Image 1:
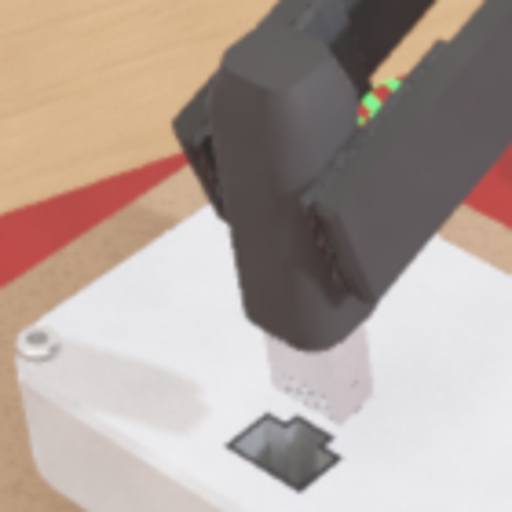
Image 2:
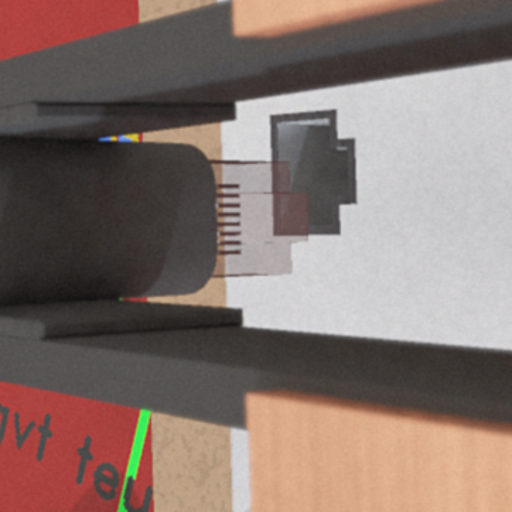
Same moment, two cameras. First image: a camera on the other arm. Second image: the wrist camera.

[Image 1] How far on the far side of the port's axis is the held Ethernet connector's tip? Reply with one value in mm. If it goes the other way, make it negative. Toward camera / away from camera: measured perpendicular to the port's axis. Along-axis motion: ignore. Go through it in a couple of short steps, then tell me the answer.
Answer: Image 1: tip at (323, 392), port at (283, 452)
Image 2: tip at (267, 218), port at (304, 173)
Let g be the gap along the axis, d the offset away from image 1's camera, and s the offset to the right in image 1
s ≈ 5.6 mm
In image 1 it looks 7.3 mm out along the axis: 0.71 g + 0.7 d - 0.01 s = 7.3
In image 2 it looks 3.8 mm out along the axis: 0.55 g - 0.57 d - 0.61 s = 3.8
Solving: g = 11.7 mm, d = -1.4 mm
Final answer: -1.4

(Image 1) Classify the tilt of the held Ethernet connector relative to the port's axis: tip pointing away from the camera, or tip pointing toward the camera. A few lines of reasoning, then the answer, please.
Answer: Tip at (323, 392)
50 mm back along its center line: (278, 76)
If it were straight, that would be at (309, 59)
The difference has a component of 14.5 px toward the camera
At about 5.32 px/mm, that's 14.5 / 5.32 = 2.7 mm
Its back end leans asin(2.7 / 50) = 3° that way, so its tip points away from the camera
Final answer: away

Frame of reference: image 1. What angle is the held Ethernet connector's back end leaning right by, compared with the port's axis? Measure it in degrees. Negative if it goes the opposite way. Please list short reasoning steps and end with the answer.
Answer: Tip at (323, 392)
50 mm back along its center line: (278, 76)
If it were straight, that would be at (309, 59)
The difference has a component of 32.0 px left
At about 9.18 px/mm, that's 32.0 / 9.18 = 3.5 mm
Its back end leans asin(3.5 / 50) = 4° that way, so its tip points right
Final answer: -4

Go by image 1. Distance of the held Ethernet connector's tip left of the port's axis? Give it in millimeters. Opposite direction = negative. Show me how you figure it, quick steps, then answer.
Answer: Tip at (323, 392), port at (283, 452)
Gap along the axis ≈ 11.7 mm
Pushed straight in, it lands at (326, 456)
Its miss has a component of 42.2 px right
Scale that way ≈ 7.58 px/mm
Offset = 42.2 / 7.58 = 5.6 mm
Final answer: -5.6

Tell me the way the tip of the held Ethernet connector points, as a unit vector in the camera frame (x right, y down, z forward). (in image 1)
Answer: [0.03, 0.62, 0.79]

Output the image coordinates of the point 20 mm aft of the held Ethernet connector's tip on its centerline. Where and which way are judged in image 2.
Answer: (131, 220)

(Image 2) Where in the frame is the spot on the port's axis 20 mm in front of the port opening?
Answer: (194, 172)

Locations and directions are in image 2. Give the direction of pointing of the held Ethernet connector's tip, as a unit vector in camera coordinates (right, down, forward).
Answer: [0.76, 0.00, 0.65]

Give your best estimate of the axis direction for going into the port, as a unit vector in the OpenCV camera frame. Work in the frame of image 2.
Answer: [0.70, -0.01, 0.71]

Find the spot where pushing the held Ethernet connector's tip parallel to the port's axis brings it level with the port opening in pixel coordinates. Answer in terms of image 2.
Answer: (328, 216)
